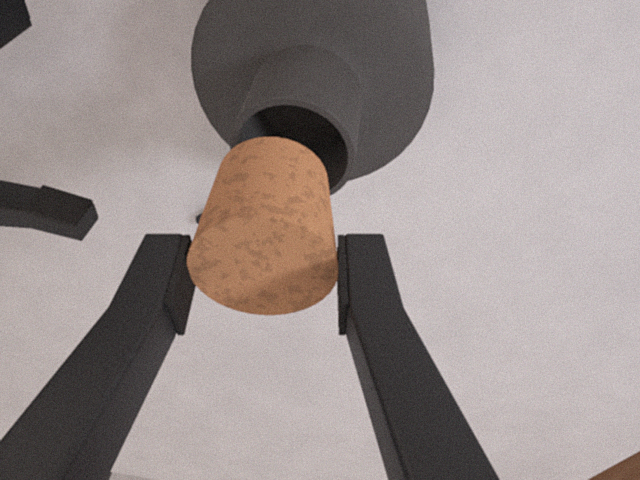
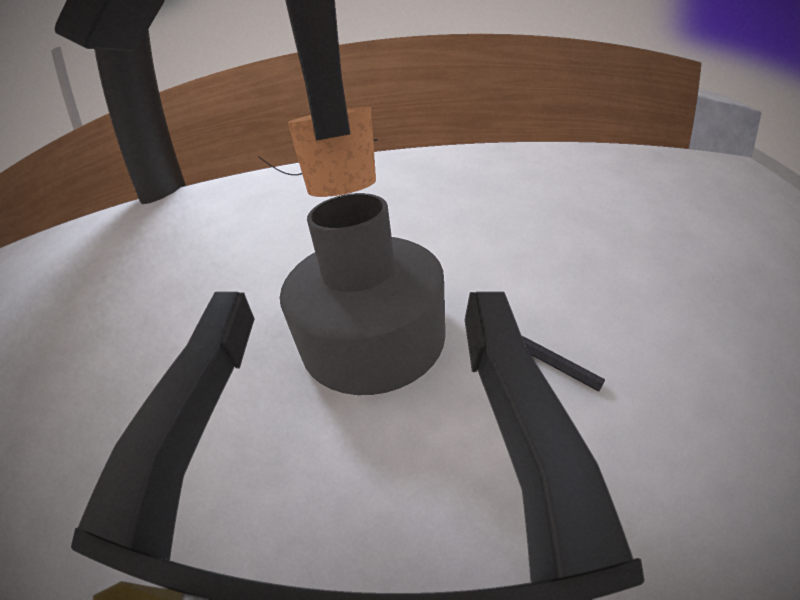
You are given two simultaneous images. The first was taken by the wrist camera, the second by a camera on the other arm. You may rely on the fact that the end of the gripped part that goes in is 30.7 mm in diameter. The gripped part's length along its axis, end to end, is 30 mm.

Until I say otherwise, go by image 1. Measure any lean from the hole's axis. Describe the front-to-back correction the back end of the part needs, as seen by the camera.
Leaning away from the camera
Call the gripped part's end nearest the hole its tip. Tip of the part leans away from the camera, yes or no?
Yes
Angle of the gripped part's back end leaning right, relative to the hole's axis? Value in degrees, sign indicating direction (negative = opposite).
7
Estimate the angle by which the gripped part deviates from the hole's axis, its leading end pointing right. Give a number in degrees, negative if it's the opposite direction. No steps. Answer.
-7
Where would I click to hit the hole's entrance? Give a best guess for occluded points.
(292, 155)
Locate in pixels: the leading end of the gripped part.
(273, 183)
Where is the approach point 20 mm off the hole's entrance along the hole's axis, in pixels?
(279, 202)
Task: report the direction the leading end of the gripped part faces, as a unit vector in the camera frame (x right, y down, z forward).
[0.00, -0.72, 0.69]
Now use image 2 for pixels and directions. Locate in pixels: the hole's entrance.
(346, 209)
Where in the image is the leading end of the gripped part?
(341, 185)
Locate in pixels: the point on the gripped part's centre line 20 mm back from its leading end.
(333, 138)
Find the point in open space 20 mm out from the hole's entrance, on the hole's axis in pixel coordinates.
(338, 166)
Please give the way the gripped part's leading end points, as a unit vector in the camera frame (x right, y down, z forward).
[0.12, 0.84, 0.54]
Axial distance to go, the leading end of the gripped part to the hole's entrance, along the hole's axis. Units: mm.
12.8 mm
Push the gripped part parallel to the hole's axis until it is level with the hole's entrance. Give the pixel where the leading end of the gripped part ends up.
(346, 212)
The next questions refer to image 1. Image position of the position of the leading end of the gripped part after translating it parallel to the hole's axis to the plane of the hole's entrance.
(282, 154)
